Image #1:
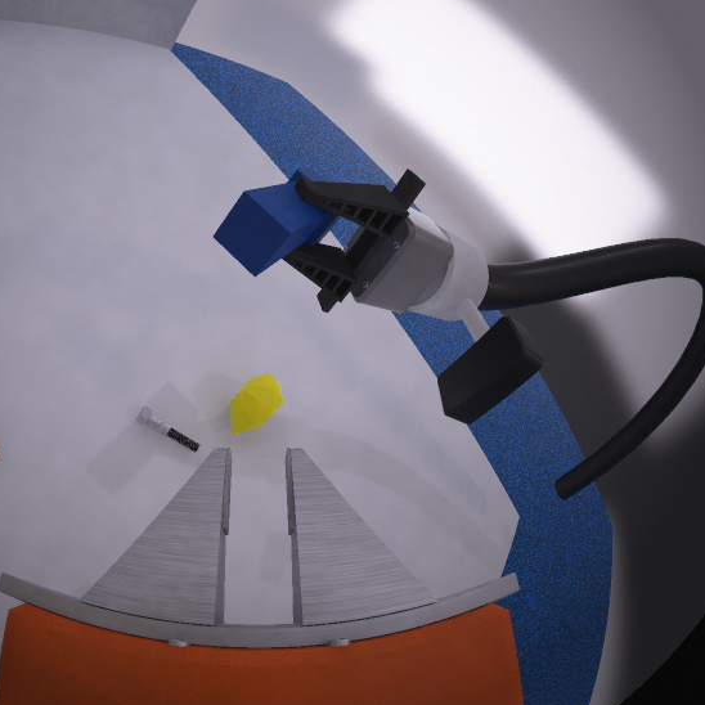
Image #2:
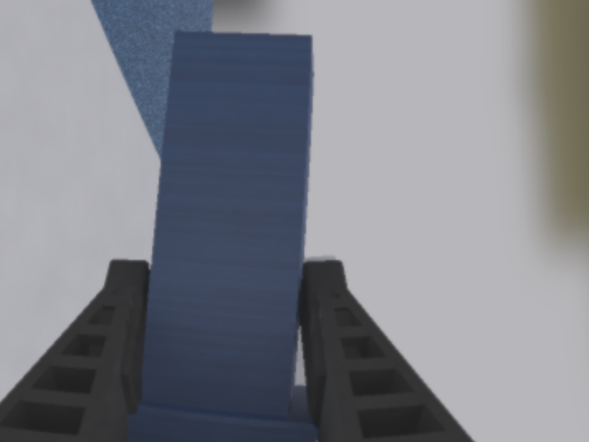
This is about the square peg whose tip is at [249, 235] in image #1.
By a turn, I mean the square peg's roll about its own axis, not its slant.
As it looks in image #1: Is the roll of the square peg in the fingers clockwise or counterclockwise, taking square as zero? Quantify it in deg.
clockwise, 7.0°
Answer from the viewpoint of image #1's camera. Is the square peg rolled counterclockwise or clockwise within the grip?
clockwise
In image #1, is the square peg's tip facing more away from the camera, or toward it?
toward
